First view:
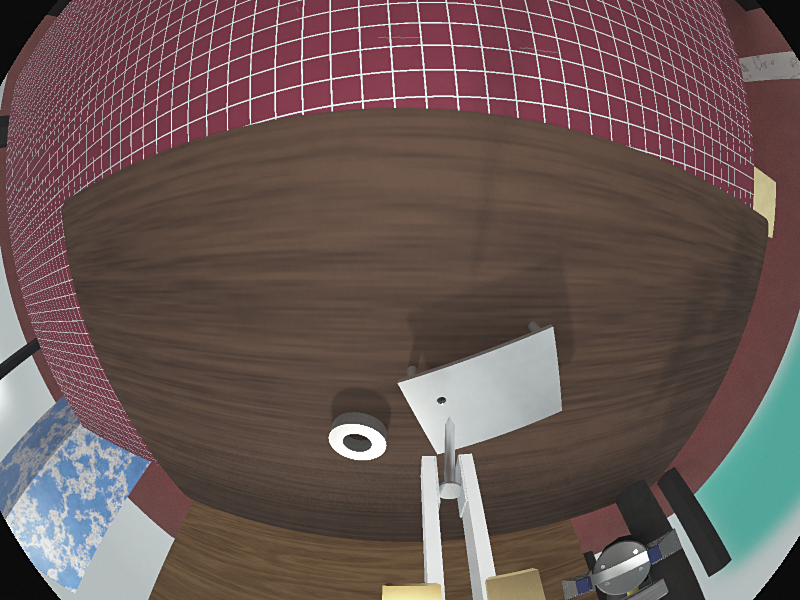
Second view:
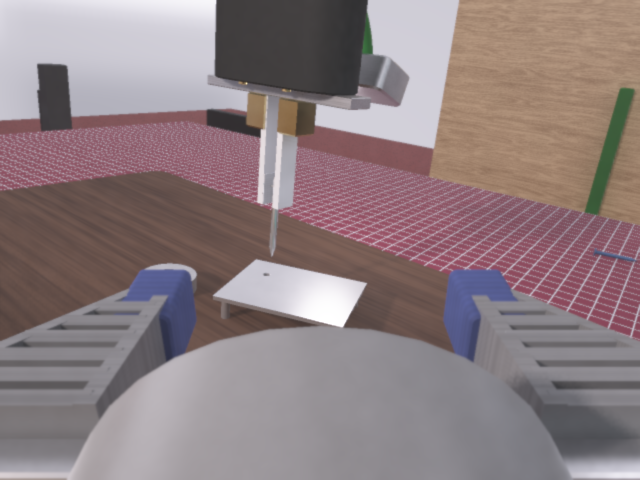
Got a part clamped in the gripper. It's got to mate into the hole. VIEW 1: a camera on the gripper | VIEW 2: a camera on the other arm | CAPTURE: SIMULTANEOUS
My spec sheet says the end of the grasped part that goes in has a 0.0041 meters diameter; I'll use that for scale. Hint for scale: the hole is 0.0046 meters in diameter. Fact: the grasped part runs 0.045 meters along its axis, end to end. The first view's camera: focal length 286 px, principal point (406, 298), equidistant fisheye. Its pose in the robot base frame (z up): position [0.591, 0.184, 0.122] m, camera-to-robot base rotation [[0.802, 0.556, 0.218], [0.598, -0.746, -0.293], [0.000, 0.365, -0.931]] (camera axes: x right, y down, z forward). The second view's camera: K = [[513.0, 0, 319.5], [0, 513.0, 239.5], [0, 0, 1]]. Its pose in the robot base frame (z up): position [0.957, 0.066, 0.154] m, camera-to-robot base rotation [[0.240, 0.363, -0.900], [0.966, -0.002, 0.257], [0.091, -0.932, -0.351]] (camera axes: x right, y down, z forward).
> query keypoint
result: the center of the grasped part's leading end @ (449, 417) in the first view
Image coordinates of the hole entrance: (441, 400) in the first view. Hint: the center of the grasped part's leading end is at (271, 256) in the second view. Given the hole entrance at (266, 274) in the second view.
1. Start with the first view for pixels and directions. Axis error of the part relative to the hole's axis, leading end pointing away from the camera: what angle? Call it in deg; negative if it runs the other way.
10.1
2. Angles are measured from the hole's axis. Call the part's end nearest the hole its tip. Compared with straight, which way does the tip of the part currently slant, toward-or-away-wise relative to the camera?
Away from the camera
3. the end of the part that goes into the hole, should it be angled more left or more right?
left
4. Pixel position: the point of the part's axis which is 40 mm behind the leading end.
(449, 481)
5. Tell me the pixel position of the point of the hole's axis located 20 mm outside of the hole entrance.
(445, 430)
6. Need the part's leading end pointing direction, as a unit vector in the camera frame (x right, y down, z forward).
[0.12, -0.21, 0.97]
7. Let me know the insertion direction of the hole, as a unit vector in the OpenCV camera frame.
[0.00, -0.37, 0.93]
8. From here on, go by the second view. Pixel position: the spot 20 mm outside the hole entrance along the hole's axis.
(268, 245)
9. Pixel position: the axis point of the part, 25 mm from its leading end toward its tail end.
(274, 216)
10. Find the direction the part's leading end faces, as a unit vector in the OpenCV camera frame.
[-0.09, 0.98, 0.16]
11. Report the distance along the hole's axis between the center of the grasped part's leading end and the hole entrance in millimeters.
13.0 mm
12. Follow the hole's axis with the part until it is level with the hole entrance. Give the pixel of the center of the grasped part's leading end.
(270, 275)
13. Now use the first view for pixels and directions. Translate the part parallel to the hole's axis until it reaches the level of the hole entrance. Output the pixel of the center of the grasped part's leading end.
(446, 398)
